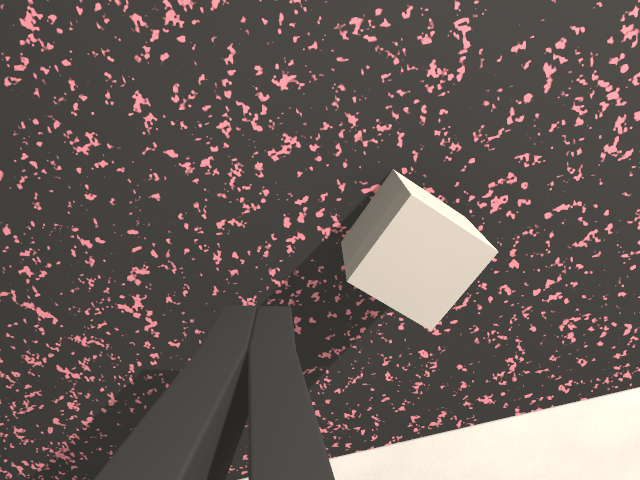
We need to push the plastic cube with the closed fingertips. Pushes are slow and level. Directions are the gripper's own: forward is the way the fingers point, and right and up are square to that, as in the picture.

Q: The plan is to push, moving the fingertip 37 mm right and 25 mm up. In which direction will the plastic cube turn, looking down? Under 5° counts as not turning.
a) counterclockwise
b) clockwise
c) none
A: b

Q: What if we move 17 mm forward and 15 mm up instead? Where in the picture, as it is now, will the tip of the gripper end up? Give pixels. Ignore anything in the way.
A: (263, 265)
